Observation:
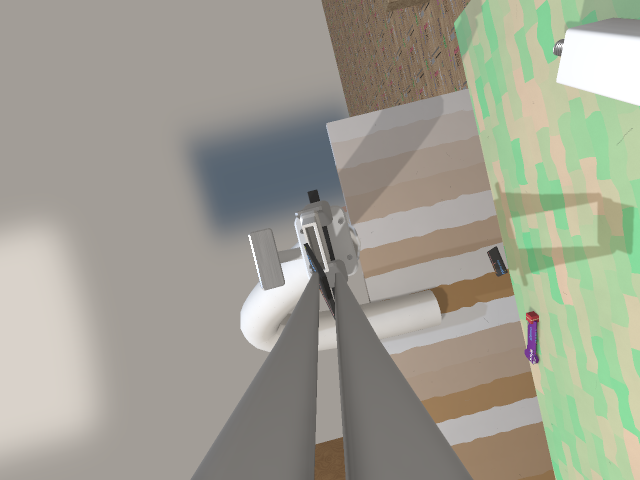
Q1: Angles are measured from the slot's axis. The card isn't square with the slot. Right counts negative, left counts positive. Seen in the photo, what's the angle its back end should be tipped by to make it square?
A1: 14°
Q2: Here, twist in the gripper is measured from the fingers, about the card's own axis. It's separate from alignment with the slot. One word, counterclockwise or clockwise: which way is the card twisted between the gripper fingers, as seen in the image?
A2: counterclockwise
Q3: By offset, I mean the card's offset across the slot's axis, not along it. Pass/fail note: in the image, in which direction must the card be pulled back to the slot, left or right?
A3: Right
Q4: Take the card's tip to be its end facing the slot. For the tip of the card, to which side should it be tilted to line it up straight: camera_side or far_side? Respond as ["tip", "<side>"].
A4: ["tip", "far_side"]
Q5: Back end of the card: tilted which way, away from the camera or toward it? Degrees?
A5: Away from the camera, 7°
